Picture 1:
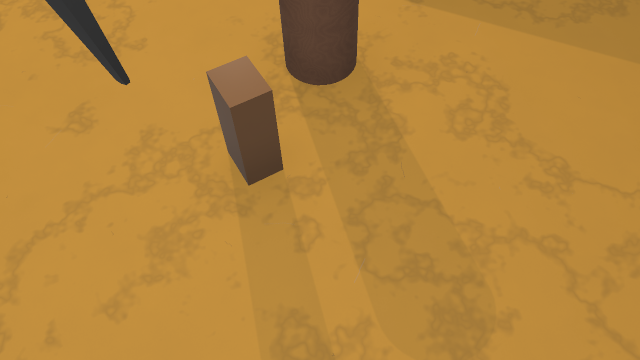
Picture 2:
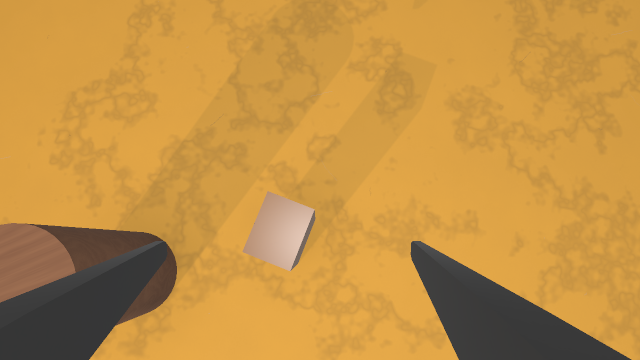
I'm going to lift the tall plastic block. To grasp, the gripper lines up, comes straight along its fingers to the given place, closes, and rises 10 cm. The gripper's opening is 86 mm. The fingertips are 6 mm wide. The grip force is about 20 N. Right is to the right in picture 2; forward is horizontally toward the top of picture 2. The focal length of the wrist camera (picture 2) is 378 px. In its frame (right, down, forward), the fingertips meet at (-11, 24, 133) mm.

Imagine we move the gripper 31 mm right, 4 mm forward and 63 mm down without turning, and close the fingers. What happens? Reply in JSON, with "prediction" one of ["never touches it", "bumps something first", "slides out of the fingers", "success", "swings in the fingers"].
{"prediction": "bumps something first"}
